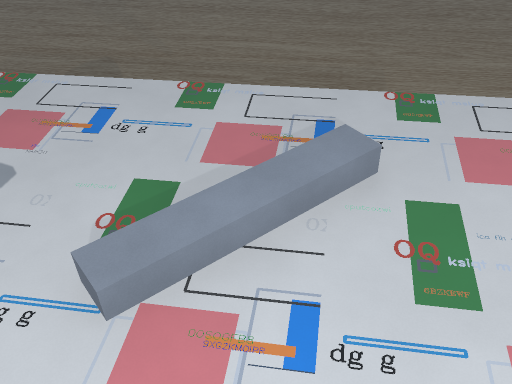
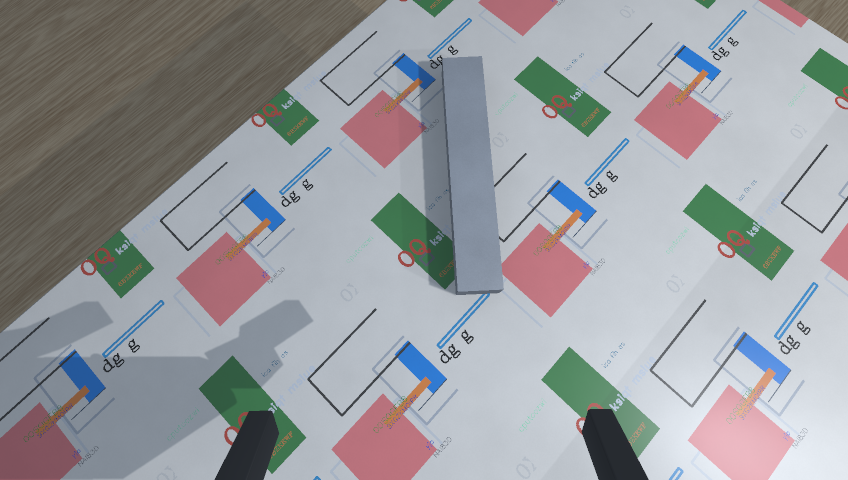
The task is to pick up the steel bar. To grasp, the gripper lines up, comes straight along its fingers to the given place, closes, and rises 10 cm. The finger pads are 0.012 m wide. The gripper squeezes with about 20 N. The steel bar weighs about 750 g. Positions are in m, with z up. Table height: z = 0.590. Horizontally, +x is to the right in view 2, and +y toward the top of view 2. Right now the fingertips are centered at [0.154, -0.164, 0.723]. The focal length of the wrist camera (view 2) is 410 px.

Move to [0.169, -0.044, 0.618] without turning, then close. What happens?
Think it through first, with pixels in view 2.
Open fingertips: [373, 191] and [529, 189]
Their height above the table: 0.028 m
Way in: clear.
Between the pads: nothing. They close 0.006 m short of it.
Answer: The fingers miss it, and close on air.

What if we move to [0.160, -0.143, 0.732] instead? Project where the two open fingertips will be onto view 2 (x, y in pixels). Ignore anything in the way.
[291, 355] and [608, 353]

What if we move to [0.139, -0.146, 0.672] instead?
[286, 357] and [506, 356]
